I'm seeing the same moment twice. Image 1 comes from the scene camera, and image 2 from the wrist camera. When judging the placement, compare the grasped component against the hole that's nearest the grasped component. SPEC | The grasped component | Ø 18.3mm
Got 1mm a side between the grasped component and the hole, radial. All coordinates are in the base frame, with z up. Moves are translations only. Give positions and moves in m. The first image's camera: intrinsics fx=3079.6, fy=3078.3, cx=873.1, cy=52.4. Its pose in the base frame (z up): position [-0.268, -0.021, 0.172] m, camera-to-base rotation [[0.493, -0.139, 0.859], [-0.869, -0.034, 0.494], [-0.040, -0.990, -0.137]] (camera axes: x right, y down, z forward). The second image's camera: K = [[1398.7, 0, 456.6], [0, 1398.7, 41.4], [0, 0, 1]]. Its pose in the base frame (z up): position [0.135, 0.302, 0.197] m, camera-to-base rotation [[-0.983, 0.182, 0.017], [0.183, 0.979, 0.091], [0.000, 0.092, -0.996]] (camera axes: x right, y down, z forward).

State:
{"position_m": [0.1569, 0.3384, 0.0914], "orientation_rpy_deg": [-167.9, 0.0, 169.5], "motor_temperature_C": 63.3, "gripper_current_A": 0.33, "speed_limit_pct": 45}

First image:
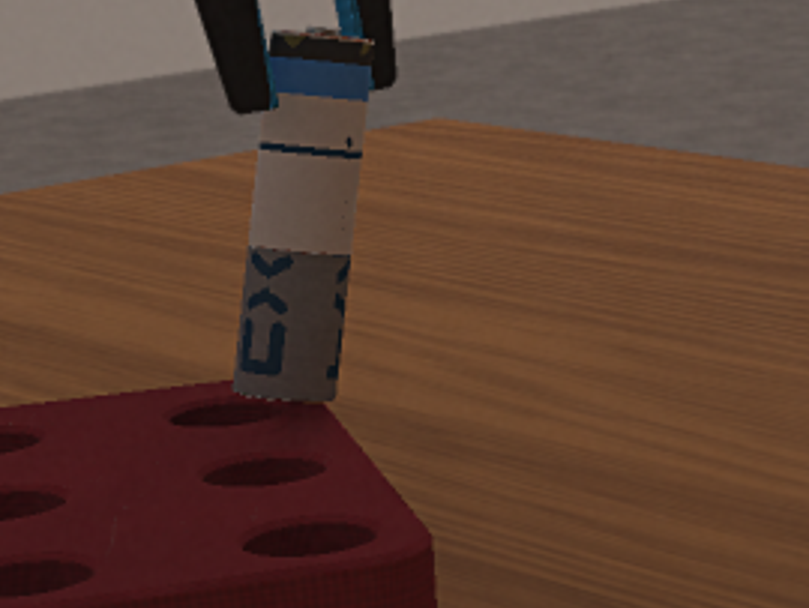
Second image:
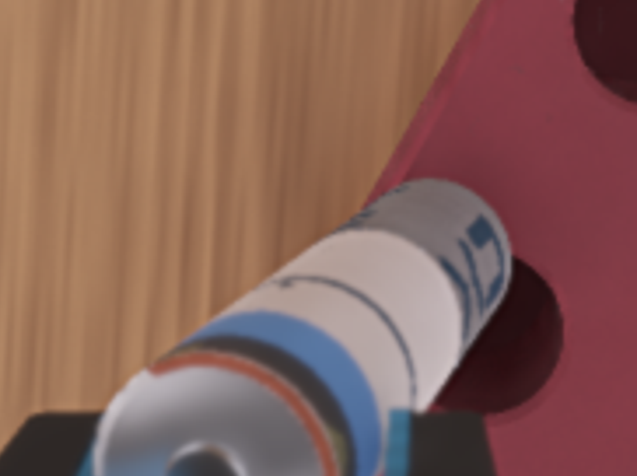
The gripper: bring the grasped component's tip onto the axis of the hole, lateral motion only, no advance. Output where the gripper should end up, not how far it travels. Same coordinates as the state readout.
[0.1536, 0.3493, 0.0914]
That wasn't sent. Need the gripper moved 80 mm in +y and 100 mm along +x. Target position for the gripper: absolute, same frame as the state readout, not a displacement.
[0.2569, 0.4184, 0.0914]
